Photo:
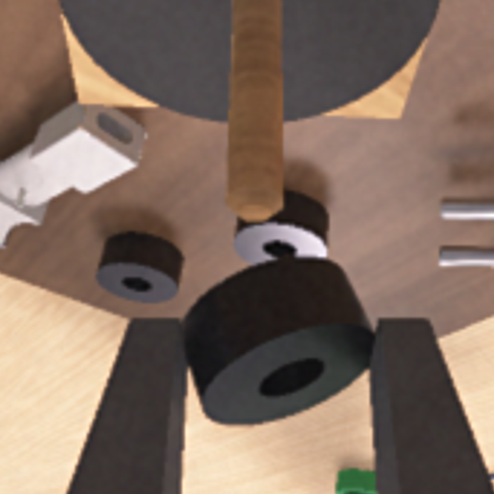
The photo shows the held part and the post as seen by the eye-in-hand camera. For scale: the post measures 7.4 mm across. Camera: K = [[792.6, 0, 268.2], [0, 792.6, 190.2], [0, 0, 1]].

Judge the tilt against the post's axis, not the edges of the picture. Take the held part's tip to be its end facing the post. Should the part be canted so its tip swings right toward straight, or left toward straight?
Right
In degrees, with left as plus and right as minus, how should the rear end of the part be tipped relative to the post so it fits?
+20°
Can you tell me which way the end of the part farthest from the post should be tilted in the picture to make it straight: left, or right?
Left
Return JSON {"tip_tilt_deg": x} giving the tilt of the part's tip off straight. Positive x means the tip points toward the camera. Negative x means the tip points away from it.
{"tip_tilt_deg": -6}
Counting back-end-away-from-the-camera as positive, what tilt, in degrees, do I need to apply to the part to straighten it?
6 degrees
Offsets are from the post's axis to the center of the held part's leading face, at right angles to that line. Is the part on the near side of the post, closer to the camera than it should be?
No
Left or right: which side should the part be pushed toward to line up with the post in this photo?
left
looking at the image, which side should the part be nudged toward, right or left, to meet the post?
left
